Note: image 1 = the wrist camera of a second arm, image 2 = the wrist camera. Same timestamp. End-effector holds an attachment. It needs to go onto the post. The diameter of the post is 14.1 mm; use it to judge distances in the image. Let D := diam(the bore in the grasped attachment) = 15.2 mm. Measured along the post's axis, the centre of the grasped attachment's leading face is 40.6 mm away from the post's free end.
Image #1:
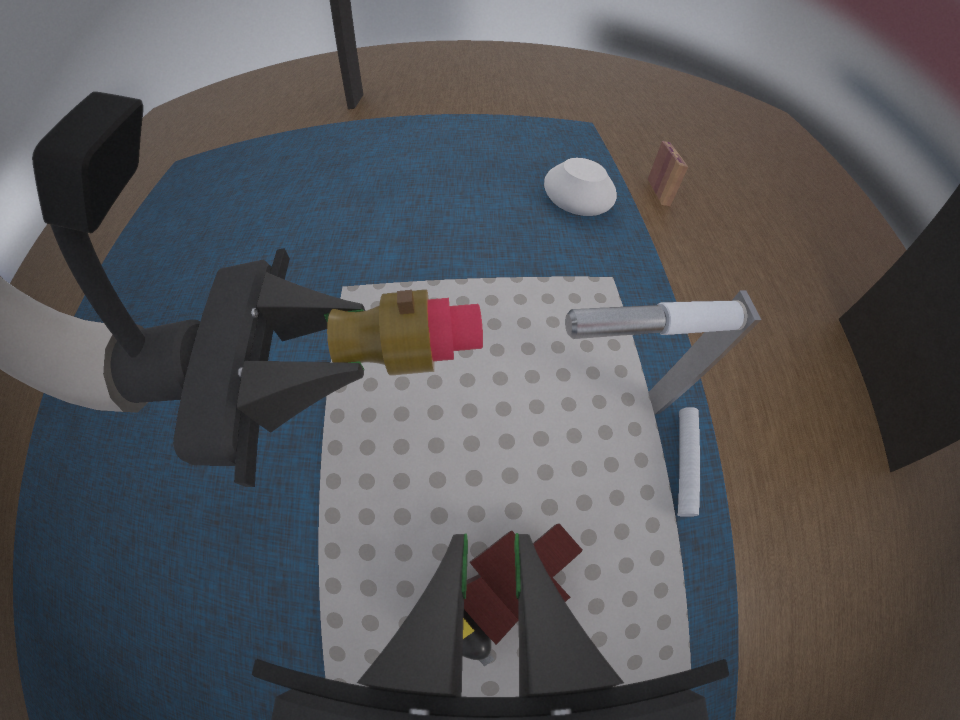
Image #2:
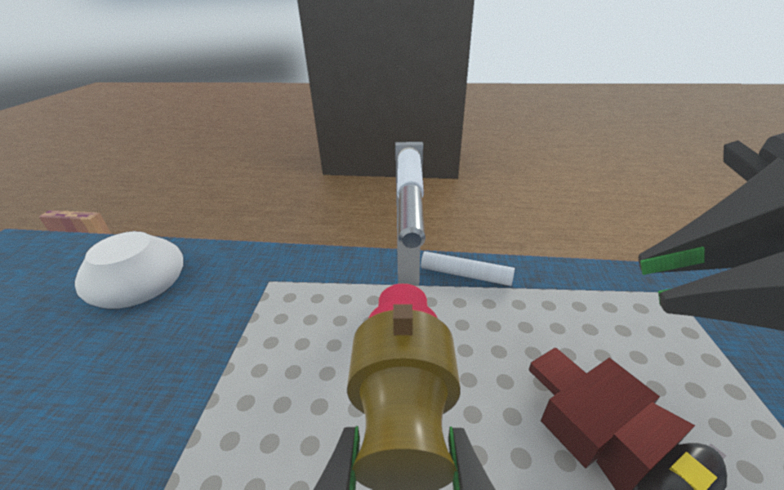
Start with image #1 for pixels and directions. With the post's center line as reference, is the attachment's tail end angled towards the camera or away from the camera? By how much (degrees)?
0 deg

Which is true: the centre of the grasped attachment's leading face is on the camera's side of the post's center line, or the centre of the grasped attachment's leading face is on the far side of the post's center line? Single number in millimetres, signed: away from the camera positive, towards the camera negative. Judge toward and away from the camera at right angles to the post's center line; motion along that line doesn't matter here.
5.2

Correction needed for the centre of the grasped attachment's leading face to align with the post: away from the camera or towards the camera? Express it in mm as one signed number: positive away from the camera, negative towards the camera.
-5.2

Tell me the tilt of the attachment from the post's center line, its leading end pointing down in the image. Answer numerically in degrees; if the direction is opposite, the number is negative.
0

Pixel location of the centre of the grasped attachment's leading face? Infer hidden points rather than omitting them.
x=480, y=326

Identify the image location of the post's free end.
x=568, y=324

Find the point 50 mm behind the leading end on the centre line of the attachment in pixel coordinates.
x=373, y=336

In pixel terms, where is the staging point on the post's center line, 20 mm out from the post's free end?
x=526, y=327

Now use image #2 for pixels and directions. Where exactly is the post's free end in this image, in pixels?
x=411, y=240

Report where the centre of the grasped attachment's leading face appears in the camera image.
x=402, y=301

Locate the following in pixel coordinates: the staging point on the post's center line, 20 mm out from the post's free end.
x=412, y=265

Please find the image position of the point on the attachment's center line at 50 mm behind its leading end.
x=403, y=413

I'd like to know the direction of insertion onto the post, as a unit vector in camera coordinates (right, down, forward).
[0.03, -0.59, 0.81]

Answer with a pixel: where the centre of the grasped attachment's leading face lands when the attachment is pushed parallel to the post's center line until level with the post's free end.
x=402, y=245

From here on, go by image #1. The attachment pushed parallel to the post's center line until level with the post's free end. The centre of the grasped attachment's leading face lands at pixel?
x=564, y=320
